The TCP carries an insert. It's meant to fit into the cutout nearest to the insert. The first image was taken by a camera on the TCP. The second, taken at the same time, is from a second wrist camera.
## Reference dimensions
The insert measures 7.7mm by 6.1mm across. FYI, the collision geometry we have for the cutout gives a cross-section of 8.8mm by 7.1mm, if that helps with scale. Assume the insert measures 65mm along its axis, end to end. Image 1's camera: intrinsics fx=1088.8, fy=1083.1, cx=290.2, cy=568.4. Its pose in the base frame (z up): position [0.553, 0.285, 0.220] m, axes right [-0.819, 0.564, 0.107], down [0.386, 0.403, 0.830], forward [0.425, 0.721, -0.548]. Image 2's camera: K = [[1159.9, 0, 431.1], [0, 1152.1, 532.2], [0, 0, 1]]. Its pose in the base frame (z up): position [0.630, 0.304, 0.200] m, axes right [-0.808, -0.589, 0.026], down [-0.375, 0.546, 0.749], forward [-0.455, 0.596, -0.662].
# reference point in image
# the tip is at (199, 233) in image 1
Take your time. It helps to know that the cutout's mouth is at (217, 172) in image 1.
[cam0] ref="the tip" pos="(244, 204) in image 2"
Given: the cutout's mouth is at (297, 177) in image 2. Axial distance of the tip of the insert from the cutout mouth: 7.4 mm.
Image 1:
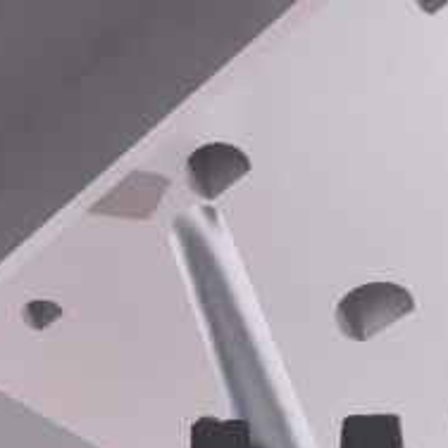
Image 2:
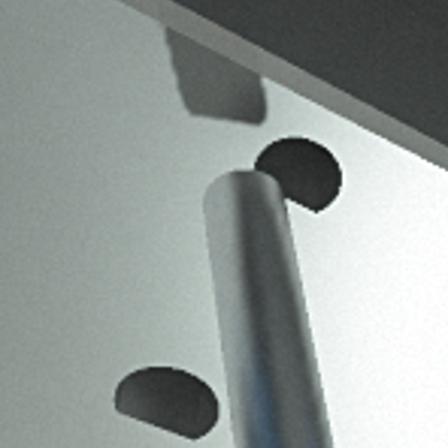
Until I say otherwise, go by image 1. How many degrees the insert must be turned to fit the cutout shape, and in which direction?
28° clockwise

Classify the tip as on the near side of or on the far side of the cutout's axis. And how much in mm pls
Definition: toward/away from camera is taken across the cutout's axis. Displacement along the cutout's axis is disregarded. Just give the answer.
Far side, 3.5 mm

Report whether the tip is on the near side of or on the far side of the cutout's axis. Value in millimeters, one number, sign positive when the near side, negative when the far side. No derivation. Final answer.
-3.5

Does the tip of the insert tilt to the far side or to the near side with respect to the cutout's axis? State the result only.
Far side

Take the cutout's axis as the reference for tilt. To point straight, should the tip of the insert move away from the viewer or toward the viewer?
toward

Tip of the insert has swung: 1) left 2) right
1

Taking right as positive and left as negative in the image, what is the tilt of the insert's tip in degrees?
-9°

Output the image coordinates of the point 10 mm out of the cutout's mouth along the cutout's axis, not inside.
(223, 221)

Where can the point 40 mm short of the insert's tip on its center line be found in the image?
(273, 432)

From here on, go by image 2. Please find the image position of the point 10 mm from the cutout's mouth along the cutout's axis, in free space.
(292, 235)

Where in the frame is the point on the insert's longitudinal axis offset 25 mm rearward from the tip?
(276, 397)

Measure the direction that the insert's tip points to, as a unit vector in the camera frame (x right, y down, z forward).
[-0.20, -0.80, 0.57]

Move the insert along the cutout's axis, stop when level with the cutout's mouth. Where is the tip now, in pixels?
(250, 162)

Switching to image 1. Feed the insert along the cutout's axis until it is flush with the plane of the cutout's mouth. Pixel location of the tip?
(195, 196)

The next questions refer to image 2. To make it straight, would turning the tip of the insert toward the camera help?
No

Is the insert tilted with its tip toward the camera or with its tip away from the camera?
It's tilted 4° with its tip toward the camera.
